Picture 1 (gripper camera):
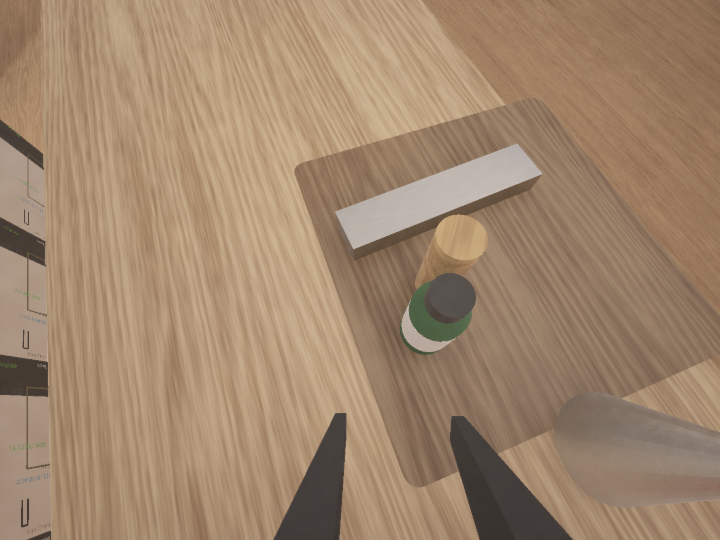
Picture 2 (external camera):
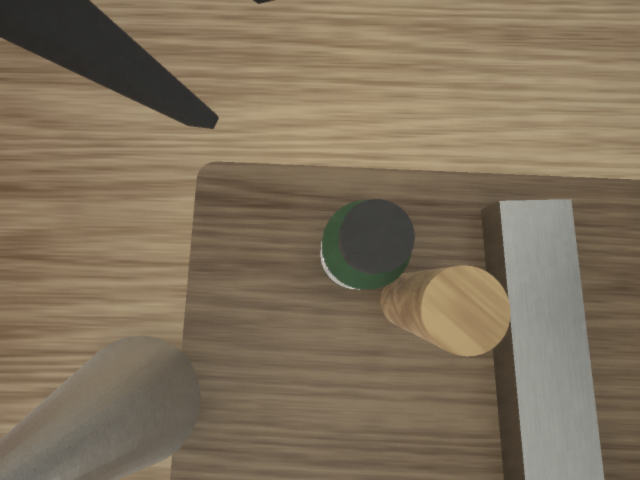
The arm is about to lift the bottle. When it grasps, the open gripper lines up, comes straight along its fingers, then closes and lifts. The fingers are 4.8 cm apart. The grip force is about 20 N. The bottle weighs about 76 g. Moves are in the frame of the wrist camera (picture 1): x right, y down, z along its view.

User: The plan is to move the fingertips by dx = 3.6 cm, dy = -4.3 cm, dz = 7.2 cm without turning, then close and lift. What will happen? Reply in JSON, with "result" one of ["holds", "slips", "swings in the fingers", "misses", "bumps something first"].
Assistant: {"result": "holds"}

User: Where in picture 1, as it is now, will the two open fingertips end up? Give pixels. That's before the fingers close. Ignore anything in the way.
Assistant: [403, 311] and [473, 312]

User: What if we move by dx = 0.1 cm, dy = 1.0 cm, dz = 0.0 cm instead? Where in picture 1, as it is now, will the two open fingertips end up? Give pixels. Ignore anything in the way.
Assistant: [349, 446] and [453, 449]

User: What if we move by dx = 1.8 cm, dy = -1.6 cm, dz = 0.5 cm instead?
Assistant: [384, 386] and [485, 389]

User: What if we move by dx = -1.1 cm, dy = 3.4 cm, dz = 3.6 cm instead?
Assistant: [329, 453] and [413, 455]

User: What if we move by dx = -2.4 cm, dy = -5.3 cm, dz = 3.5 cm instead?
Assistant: [306, 302] and [390, 304]

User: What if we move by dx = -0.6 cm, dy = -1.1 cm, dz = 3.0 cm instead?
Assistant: [338, 378] and [424, 380]

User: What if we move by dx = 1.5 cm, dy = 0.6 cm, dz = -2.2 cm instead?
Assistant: [381, 465] and [502, 468]

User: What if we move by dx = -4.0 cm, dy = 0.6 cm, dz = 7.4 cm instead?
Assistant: [292, 382] and [362, 383]
